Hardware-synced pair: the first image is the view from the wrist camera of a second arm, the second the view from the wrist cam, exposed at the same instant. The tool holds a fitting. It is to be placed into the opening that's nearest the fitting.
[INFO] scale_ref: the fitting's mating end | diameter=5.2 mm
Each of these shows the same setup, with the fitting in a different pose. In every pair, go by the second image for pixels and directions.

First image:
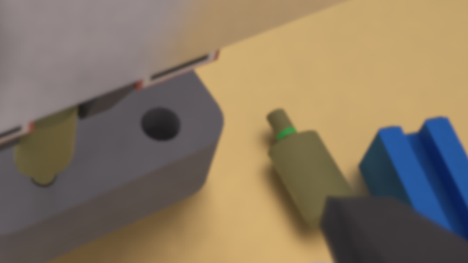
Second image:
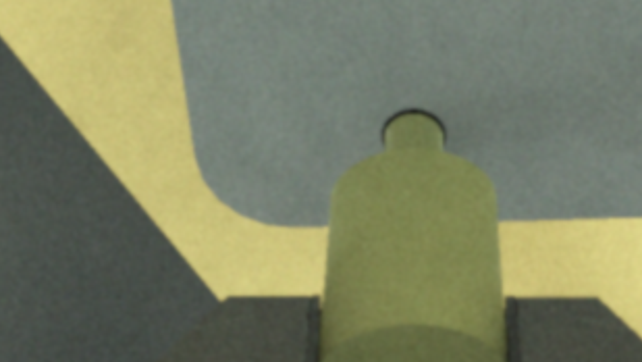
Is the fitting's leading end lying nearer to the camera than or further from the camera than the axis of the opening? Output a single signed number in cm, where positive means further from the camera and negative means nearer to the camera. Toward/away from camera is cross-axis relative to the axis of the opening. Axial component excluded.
0.0
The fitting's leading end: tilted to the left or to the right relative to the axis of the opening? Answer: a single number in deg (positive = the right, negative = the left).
0
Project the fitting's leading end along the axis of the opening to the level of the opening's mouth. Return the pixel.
(413, 135)
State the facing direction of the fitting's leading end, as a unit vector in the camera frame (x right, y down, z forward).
[0.01, -0.59, 0.80]

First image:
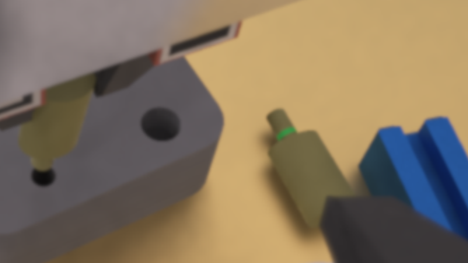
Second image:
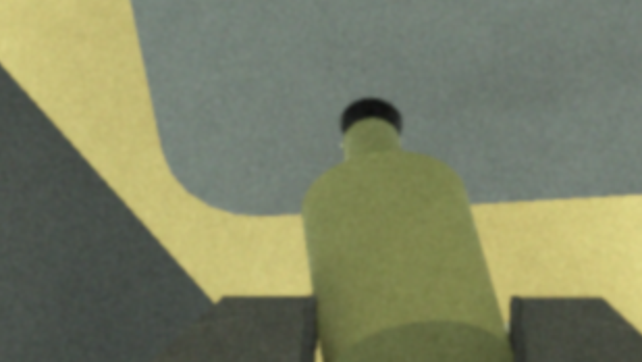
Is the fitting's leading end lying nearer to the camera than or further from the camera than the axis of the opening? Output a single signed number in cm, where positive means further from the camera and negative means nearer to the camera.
-0.1
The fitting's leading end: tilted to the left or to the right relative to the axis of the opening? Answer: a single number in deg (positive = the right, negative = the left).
-8
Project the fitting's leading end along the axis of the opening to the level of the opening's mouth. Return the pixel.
(371, 112)
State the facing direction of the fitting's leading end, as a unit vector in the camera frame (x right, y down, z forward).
[-0.13, -0.57, 0.81]

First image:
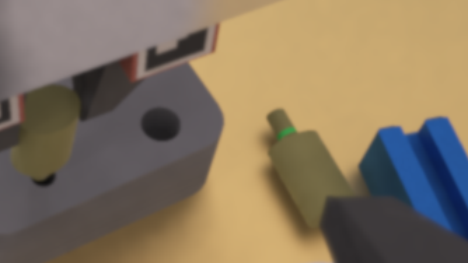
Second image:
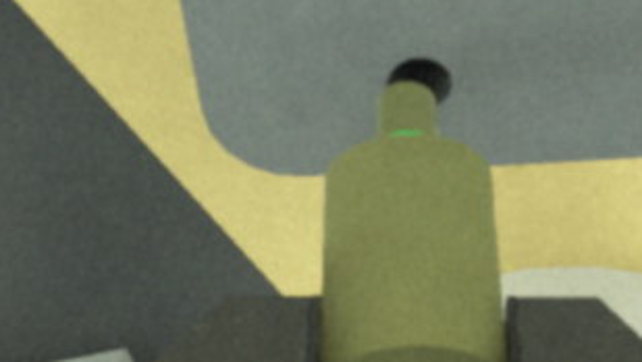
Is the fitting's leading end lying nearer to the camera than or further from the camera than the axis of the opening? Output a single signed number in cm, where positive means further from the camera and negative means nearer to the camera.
0.0
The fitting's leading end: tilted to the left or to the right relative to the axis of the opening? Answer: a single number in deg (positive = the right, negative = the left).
-1
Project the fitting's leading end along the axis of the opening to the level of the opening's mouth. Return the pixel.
(405, 81)
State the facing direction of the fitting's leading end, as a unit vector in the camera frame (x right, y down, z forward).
[-0.01, -0.72, 0.70]

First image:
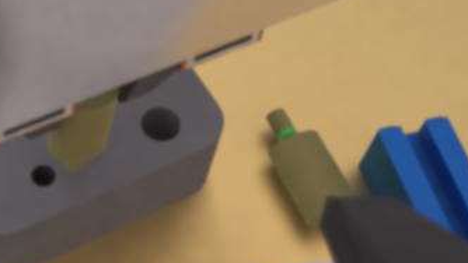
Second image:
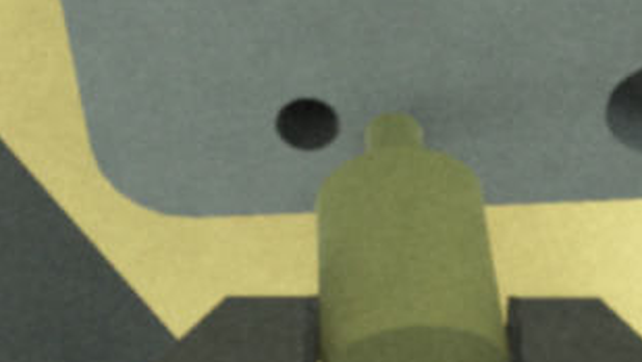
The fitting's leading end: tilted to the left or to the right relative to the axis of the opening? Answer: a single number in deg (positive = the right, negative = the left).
-3
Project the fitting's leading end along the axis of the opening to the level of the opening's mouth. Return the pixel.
(392, 126)
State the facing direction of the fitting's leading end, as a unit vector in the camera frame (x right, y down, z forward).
[-0.06, -0.60, 0.80]

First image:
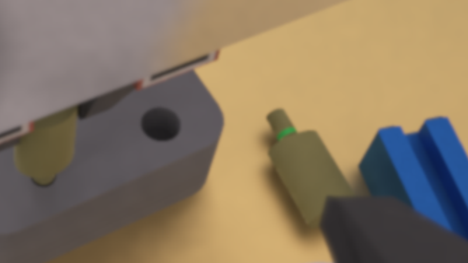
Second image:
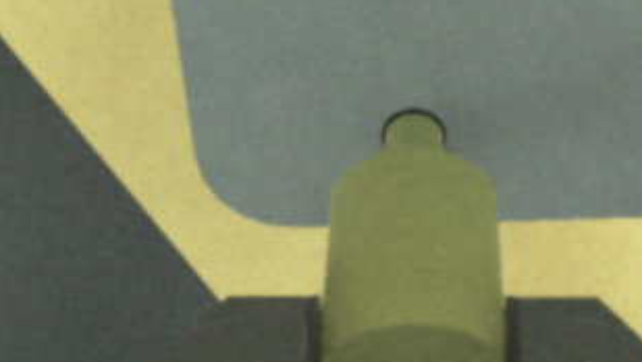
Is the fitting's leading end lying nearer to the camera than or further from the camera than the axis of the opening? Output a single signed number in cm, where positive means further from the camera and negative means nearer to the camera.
0.0
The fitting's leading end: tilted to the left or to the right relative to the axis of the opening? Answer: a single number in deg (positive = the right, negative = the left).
0
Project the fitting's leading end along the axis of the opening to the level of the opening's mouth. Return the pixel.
(413, 135)
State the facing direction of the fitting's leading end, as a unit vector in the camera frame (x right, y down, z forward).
[0.01, -0.59, 0.80]
